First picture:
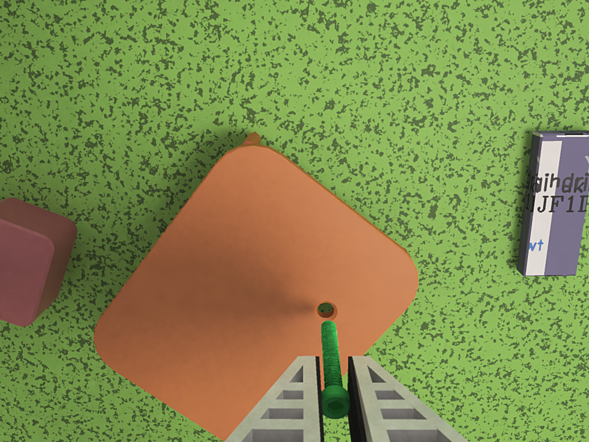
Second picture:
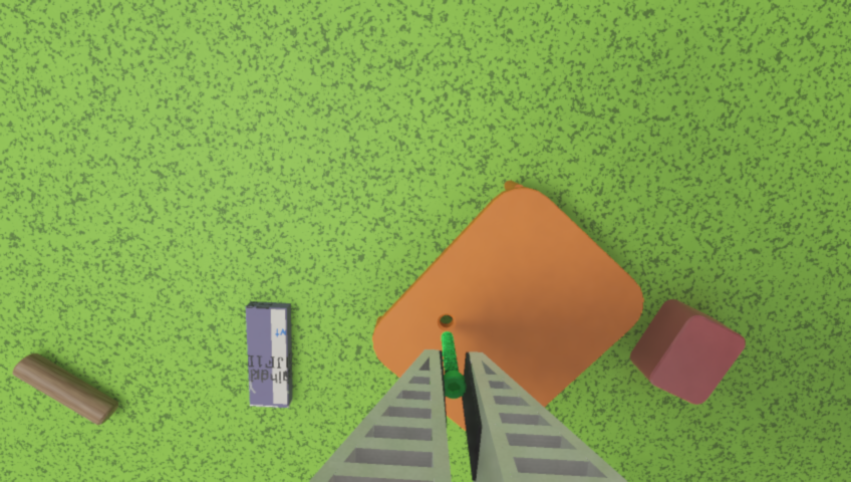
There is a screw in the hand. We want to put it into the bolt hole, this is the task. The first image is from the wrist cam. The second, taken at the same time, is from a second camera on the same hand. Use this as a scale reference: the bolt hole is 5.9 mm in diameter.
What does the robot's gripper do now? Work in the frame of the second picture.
Swing the screw's back end 2° to the far side, pivoting on its tip. Shift the screw 0.8 mm to the near side. Then push it straight in.
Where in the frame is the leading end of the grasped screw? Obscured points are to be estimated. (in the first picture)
(328, 326)
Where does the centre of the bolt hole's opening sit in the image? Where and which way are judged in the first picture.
(325, 311)
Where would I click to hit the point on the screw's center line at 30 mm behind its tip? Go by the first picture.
(333, 385)
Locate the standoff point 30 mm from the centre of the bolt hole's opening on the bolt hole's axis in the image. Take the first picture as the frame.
(330, 360)
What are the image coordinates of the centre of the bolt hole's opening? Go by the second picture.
(446, 322)
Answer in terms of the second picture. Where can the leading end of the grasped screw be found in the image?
(447, 336)
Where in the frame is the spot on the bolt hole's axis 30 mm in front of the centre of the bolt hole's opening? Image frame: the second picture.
(450, 357)
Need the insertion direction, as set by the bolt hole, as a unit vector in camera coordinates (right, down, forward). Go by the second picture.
[0.01, -0.23, 0.97]
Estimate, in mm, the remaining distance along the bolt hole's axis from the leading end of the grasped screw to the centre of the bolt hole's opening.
11.9 mm
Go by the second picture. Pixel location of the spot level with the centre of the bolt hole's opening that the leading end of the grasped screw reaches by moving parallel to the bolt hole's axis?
(445, 324)
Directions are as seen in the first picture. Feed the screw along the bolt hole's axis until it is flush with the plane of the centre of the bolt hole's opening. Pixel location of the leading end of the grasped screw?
(326, 309)
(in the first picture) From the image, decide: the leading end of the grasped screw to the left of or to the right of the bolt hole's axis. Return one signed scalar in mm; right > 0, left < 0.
+0.4
